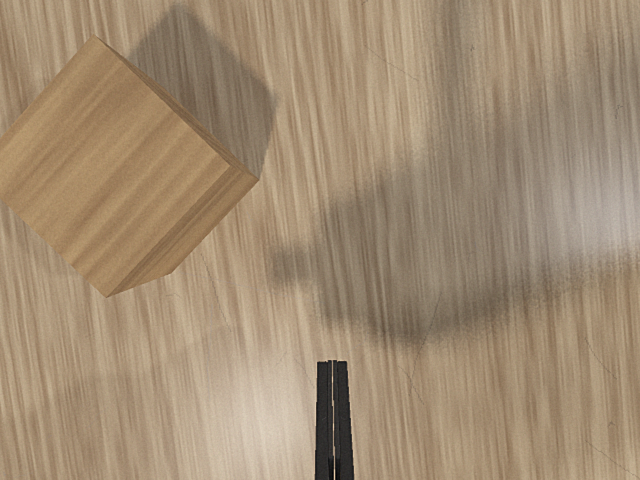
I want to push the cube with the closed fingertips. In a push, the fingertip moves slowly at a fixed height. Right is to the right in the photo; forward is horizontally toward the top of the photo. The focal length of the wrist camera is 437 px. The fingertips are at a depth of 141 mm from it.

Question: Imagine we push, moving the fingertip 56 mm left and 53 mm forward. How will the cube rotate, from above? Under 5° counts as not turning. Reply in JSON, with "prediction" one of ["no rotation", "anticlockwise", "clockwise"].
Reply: {"prediction": "no rotation"}
